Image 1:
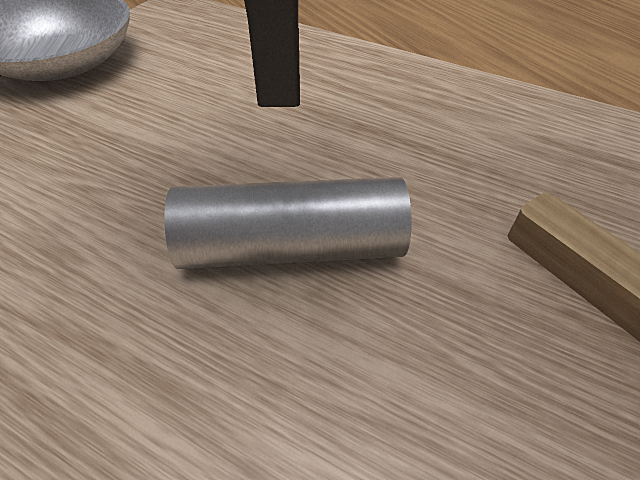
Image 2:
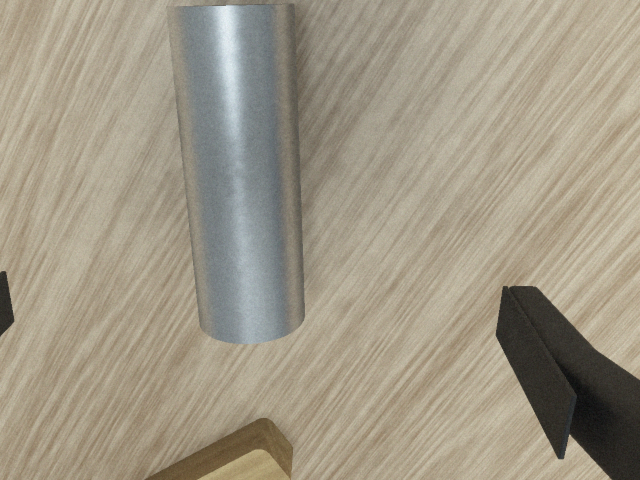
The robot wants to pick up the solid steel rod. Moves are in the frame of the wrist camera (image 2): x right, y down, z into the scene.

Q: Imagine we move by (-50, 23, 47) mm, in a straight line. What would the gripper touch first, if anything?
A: Nothing
